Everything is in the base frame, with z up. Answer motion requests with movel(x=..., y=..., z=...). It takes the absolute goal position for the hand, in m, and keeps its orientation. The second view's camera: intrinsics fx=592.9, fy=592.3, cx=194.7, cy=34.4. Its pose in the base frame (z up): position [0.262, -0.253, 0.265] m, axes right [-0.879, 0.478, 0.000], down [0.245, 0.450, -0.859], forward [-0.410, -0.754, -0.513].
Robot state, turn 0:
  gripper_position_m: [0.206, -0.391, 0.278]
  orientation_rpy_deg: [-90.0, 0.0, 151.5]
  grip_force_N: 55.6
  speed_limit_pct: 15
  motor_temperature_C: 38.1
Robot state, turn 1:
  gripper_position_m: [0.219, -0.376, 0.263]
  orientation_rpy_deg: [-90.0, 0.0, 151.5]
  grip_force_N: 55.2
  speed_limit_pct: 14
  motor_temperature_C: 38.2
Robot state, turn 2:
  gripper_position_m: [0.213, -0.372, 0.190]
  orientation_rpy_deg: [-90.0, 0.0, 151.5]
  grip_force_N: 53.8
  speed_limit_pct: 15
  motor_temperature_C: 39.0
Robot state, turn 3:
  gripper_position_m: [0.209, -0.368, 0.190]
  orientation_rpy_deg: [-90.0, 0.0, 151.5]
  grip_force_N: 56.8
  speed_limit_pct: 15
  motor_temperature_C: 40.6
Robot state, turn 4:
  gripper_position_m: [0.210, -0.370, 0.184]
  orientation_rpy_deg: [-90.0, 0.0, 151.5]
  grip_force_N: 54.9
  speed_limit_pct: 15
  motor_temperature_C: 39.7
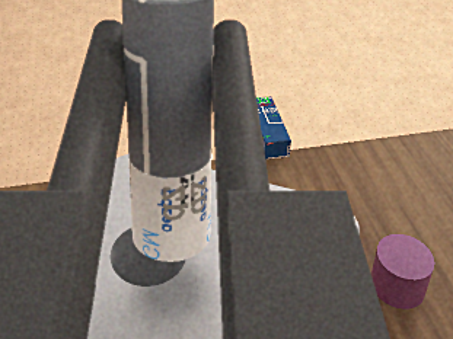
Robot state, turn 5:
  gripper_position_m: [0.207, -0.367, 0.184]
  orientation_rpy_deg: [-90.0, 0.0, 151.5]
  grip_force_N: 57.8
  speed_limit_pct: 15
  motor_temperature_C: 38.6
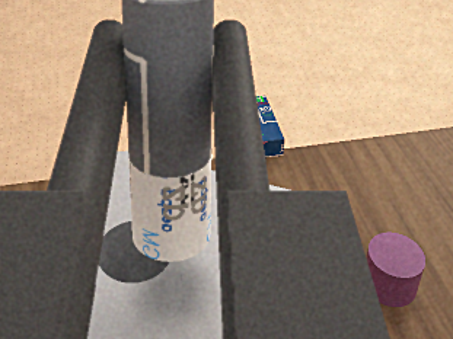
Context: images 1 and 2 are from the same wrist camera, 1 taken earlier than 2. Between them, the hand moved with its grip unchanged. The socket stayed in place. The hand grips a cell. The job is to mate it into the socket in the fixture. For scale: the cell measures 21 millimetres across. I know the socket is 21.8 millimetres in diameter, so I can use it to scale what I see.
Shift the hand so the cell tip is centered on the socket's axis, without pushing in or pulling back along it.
movel(x=0.214, y=-0.376, z=0.184)
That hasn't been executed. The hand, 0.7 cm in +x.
movel(x=0.214, y=-0.367, z=0.184)
